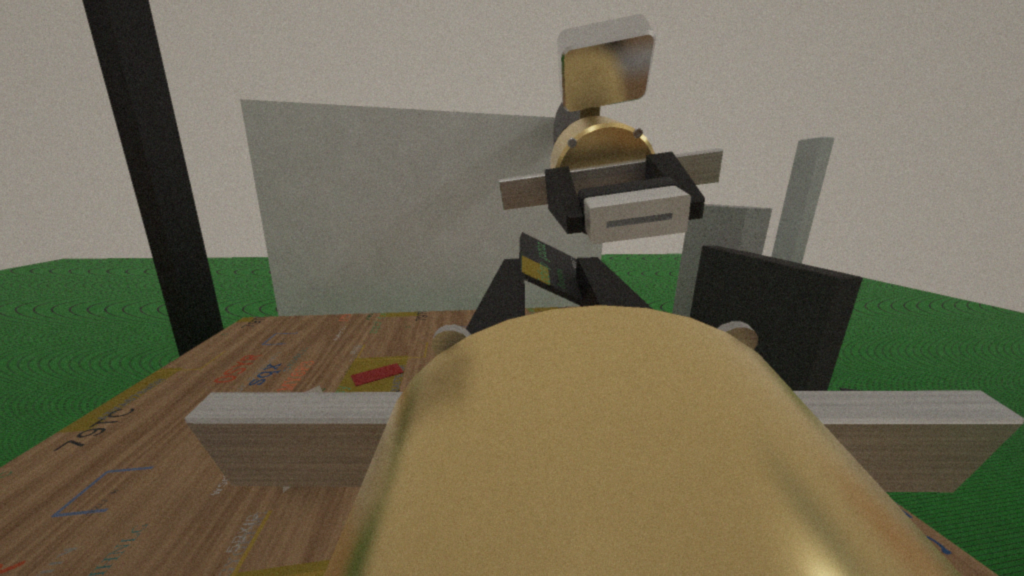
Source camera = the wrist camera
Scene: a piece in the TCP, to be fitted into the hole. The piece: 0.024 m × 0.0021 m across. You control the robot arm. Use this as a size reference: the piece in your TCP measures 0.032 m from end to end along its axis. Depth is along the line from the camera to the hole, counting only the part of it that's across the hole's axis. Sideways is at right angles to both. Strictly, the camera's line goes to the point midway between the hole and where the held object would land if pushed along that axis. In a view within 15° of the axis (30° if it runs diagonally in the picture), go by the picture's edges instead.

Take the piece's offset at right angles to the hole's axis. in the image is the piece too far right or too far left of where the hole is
too far left
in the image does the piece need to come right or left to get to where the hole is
right
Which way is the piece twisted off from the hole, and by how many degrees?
Clockwise, 35°
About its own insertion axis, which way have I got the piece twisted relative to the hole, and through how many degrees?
Clockwise, through 35 degrees.
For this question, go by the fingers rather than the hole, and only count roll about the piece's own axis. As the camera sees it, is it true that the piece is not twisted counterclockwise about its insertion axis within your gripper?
Yes
